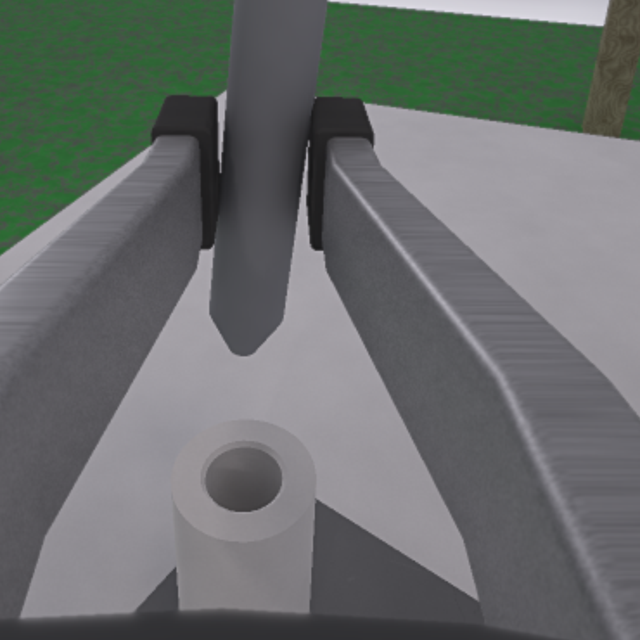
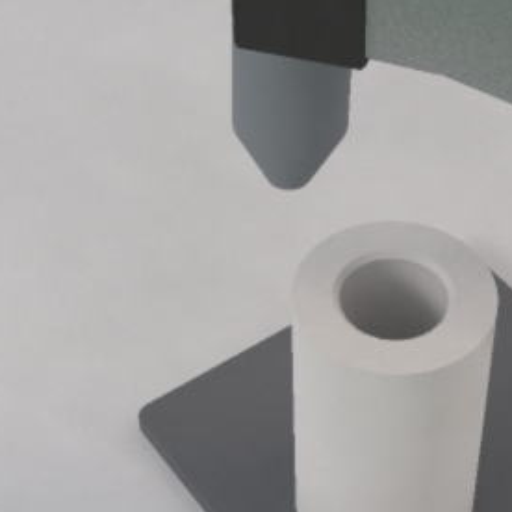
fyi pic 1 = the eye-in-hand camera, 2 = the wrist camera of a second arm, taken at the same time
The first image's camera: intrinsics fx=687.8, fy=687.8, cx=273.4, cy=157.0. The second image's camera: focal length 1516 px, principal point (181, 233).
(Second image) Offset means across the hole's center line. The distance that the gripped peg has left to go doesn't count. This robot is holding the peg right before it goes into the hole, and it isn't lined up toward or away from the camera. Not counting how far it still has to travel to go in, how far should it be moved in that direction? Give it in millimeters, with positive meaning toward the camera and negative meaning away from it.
+3.6 mm
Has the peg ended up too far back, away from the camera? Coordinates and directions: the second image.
Yes
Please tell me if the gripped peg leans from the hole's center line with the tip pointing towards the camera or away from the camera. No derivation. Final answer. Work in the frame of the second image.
Towards
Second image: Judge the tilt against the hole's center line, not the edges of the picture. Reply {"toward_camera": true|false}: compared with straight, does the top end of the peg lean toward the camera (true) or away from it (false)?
{"toward_camera": false}
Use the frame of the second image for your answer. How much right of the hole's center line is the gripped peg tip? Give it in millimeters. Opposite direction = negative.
-15.6
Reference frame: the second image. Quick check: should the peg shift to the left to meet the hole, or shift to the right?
It should shift to the right.
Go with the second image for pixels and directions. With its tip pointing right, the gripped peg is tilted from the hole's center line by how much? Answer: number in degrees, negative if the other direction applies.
-2
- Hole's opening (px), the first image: (243, 474)
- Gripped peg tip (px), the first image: (242, 346)
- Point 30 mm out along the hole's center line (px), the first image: (242, 365)
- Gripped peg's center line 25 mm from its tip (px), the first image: (253, 251)
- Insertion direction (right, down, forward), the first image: [-0.01, 0.91, 0.42]
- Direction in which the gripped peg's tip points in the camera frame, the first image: [-0.11, 0.90, 0.42]
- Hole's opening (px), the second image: (393, 294)
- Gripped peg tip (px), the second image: (288, 176)
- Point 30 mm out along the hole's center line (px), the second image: (401, 148)
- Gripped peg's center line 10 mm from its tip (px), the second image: (290, 120)
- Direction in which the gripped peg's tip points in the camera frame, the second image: [0.03, 0.75, 0.66]
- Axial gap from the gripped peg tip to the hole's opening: 21.1 mm
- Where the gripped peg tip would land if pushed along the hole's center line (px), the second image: (291, 274)
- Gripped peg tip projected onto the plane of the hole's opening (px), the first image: (243, 417)
